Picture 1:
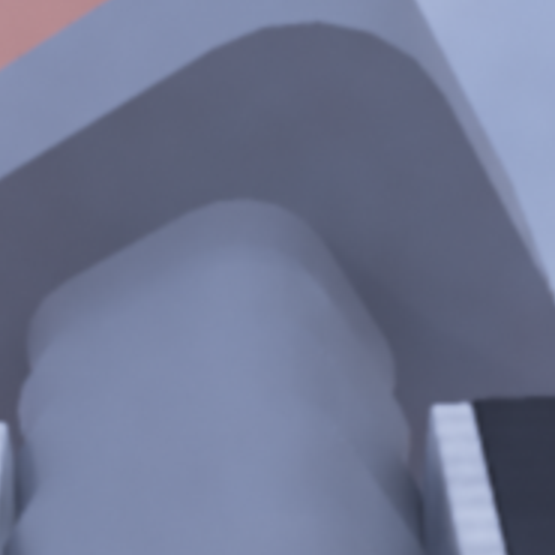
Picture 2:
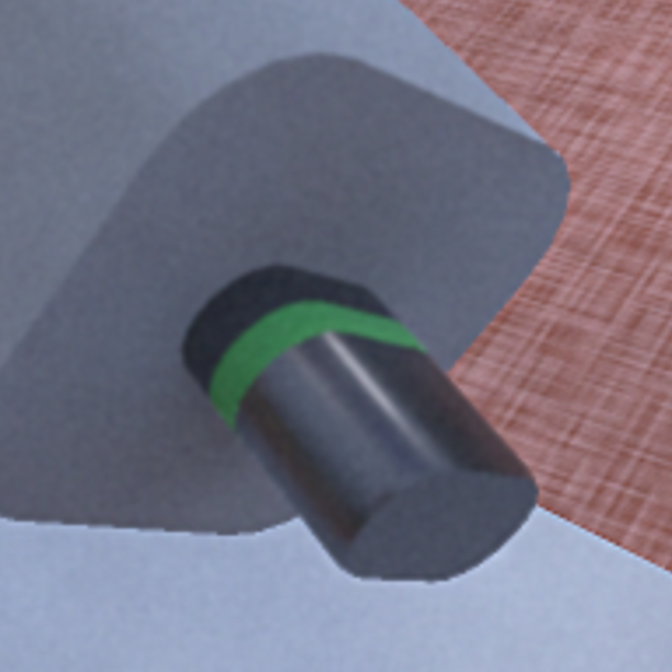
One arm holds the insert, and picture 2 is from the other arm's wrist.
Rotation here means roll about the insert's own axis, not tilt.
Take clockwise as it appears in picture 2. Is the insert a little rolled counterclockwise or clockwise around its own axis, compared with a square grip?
clockwise

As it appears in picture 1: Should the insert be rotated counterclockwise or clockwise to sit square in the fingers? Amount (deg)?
29° clockwise

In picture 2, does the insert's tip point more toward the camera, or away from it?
toward

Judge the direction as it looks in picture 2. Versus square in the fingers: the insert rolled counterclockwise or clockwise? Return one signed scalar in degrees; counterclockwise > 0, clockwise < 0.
-29
